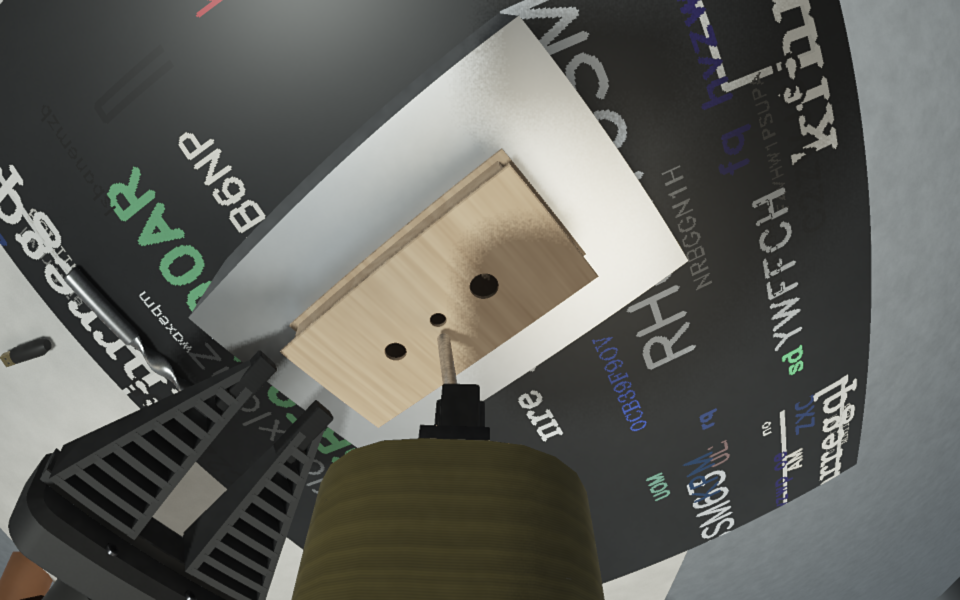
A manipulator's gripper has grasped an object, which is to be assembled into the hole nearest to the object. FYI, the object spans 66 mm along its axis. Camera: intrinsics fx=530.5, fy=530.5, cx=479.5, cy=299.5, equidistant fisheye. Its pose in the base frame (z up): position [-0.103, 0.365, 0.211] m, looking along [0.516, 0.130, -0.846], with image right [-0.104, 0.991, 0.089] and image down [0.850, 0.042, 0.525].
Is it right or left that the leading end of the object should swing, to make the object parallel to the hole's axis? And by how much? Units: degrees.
right, 2.8°
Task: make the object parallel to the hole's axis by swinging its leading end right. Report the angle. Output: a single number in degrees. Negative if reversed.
2.8
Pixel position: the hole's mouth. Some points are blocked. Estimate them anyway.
[438, 320]
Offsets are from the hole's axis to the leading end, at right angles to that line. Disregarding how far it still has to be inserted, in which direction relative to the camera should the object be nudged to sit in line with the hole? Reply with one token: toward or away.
toward
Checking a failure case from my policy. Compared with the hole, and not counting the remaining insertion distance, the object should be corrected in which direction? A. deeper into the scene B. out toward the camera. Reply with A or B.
B
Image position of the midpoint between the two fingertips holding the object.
[460, 422]
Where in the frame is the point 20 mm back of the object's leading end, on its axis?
[448, 376]
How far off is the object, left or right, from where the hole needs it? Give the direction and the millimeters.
1.4 mm right
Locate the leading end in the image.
[443, 338]
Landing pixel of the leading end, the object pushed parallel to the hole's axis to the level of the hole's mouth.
[443, 331]
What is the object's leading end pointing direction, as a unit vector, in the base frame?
[0.03, -0.05, -1.00]
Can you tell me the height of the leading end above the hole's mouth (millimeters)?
3.6 mm
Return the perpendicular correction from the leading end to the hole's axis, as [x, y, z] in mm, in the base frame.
[-4.5, -1.9, 0.0]
